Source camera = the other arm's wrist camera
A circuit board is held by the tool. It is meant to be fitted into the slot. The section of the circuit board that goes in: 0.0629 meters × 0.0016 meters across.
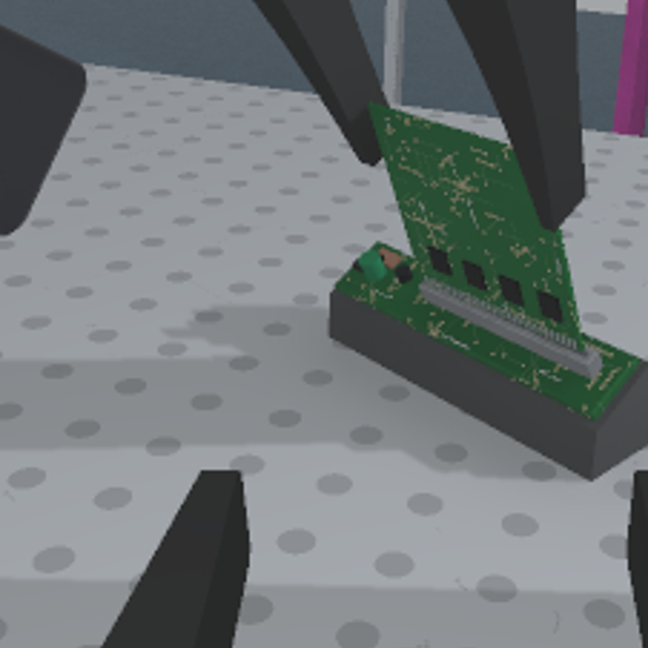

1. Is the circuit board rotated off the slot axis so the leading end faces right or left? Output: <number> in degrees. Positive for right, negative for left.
-6
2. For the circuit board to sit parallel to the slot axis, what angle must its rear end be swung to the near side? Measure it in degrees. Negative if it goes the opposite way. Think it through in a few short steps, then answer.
Leading end at (498, 313)
50 mm back along its center line: (464, 180)
If it were straight, that would be at (449, 194)
The difference has a component of 8.6 px to the far side
At about 2.34 px/mm, that's 8.6 / 2.34 = 3.7 mm
Its rear end leans asin(3.7 / 50) = 4° that way, so its leading end points to the near side
Answer: +4
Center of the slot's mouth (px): (502, 316)
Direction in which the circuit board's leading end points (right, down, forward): [0.21, 0.79, 0.58]
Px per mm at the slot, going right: 3.4
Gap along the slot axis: 0.3 mm
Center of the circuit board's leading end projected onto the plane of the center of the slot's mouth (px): (498, 314)
